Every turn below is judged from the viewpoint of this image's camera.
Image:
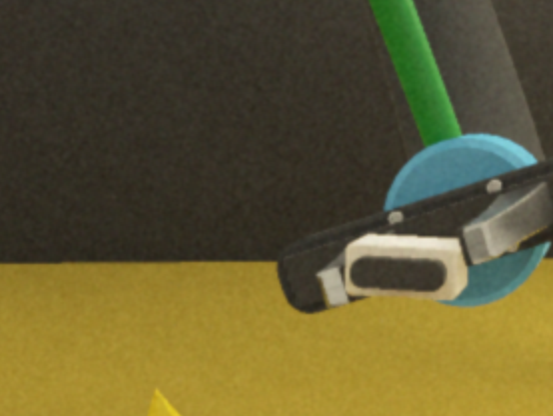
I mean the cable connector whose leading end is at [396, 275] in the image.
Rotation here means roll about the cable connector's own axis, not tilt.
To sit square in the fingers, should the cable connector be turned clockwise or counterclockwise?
Counterclockwise
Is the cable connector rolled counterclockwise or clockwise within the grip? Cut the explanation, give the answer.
Clockwise
